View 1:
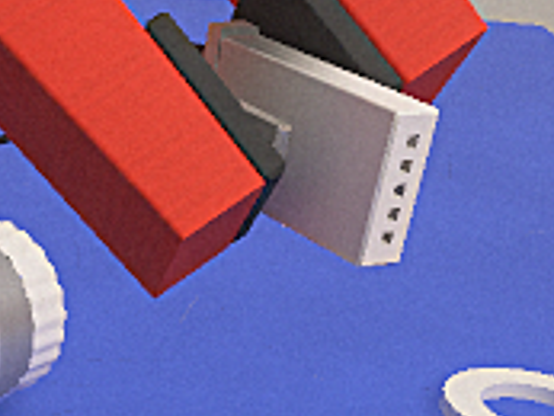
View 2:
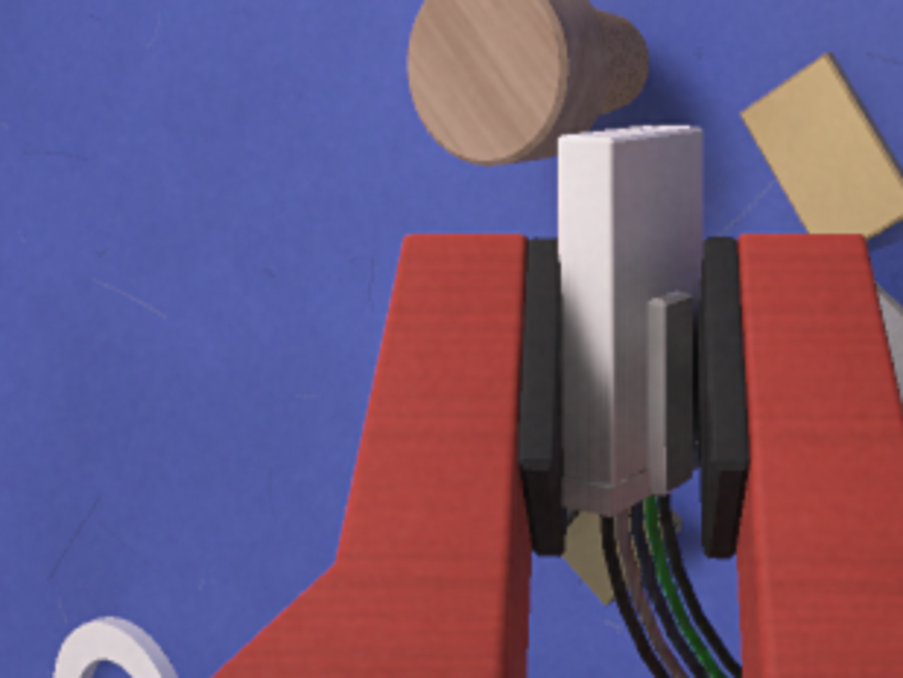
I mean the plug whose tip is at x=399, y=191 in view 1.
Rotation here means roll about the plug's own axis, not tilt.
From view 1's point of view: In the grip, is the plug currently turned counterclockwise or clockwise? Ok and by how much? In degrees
clockwise, 31°
